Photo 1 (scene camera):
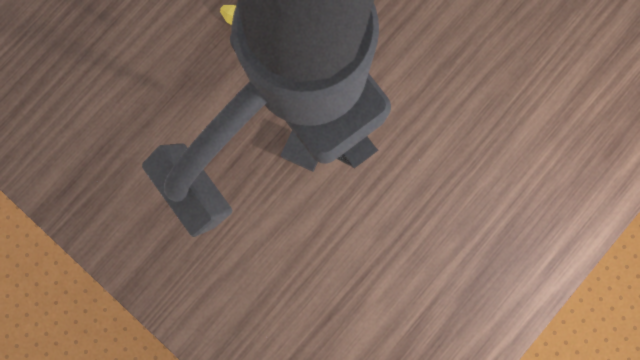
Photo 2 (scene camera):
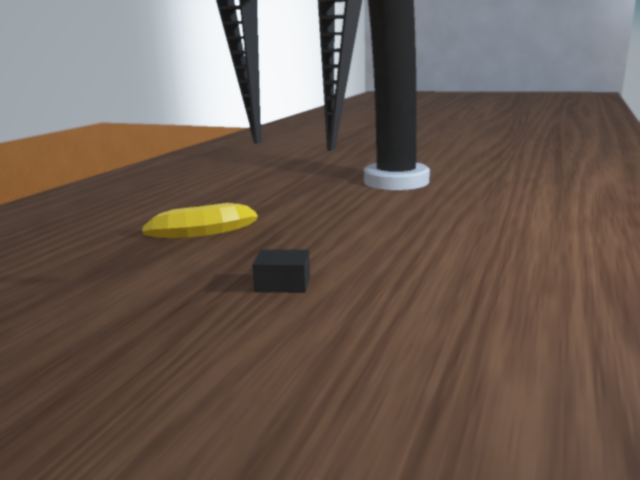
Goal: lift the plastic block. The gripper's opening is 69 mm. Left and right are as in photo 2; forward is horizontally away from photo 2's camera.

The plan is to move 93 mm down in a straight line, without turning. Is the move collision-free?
Yes
